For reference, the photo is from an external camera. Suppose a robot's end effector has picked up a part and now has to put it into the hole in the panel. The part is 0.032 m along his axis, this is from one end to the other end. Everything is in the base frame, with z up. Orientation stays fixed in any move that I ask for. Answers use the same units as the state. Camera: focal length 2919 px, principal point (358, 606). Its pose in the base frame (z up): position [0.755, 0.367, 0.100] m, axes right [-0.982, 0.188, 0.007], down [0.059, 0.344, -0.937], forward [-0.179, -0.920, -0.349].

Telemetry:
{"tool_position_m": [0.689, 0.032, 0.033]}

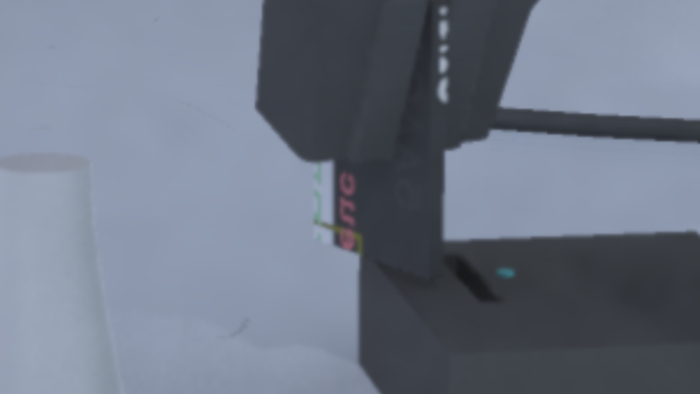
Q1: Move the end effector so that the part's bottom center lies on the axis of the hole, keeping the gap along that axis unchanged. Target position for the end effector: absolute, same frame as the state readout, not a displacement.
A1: [0.679, 0.036, 0.033]
